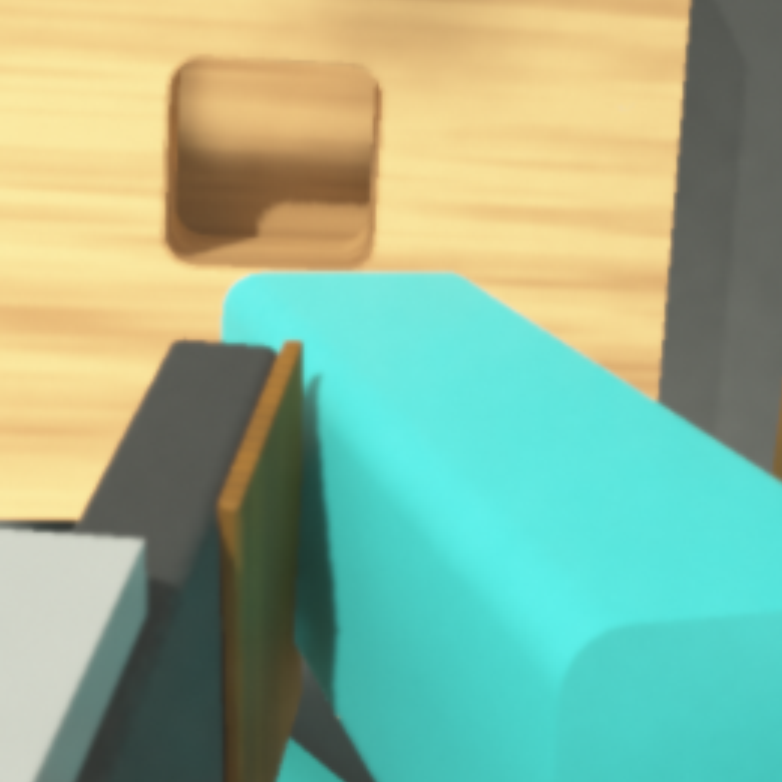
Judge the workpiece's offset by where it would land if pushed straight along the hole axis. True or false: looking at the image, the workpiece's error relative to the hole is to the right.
True
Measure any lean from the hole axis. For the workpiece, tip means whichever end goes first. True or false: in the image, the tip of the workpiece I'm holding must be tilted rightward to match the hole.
True
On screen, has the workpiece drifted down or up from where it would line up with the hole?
Down
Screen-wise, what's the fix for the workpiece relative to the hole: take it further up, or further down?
Take it further up on the screen.
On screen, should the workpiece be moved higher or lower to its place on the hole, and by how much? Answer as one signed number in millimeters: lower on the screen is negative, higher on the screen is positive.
+9.5 mm
